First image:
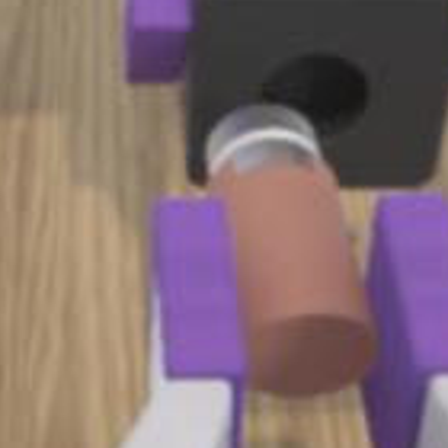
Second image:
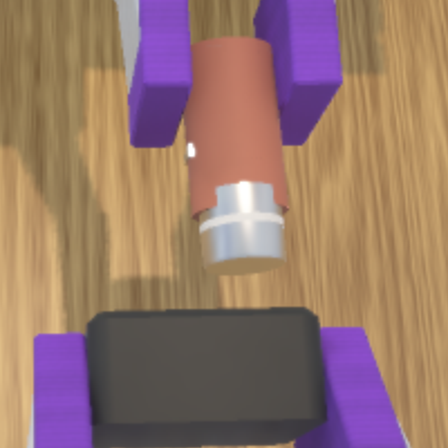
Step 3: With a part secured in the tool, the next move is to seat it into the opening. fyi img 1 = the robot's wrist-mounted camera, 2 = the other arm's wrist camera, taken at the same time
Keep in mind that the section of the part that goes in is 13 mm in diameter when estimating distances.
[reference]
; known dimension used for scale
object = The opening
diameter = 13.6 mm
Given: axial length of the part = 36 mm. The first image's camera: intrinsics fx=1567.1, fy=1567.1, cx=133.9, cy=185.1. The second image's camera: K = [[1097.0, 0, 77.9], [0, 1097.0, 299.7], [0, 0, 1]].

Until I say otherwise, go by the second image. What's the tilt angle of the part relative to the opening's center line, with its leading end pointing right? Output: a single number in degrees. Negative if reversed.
2
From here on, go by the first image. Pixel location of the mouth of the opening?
(314,100)
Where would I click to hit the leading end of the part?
(260,147)
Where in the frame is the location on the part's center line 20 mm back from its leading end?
(284,256)
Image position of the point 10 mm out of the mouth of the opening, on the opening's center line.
(324,150)
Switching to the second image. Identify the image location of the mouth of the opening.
(198,331)
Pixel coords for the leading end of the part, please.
(245,266)
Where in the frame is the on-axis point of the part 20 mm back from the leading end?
(233,144)
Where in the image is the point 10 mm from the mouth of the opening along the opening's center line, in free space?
(194,269)
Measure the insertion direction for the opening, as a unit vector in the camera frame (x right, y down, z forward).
[0.03, 0.97, -0.24]
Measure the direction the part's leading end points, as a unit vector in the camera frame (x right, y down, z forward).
[0.06, 0.98, -0.20]
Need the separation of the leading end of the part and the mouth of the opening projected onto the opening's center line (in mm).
10.1
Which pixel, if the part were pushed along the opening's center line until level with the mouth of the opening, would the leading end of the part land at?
(249,329)
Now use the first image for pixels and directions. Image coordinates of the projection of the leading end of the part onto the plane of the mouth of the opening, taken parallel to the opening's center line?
(252,96)
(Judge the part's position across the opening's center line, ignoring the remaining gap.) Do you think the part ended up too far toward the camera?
Yes
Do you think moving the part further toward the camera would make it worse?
Yes
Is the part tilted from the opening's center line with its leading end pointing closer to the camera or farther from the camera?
farther
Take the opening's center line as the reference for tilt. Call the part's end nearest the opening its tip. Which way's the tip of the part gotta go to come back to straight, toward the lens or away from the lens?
Toward
